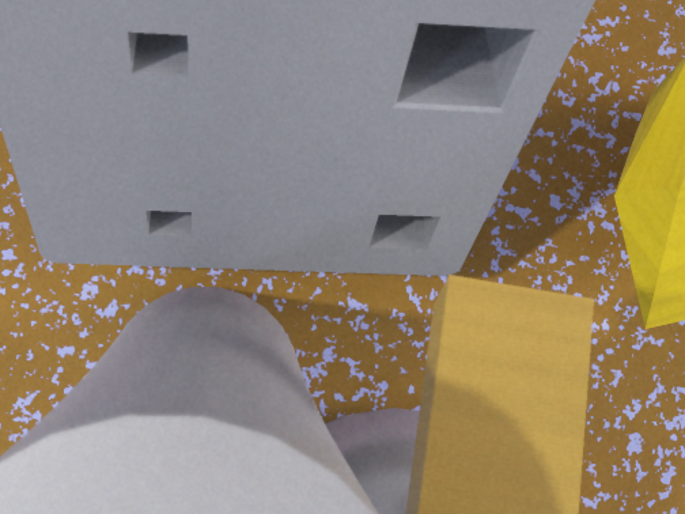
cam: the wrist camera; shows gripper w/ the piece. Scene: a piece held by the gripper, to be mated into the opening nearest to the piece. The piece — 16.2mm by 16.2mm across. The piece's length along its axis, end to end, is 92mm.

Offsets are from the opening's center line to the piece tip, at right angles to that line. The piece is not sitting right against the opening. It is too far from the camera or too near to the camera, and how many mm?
Too far from the camera, by 0.7 mm.
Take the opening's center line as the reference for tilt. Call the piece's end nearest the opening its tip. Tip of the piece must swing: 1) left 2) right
1
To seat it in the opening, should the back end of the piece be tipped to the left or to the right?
right
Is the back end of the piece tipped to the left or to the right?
left
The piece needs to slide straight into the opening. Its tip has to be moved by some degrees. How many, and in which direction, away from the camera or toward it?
12 degrees, away from the camera.
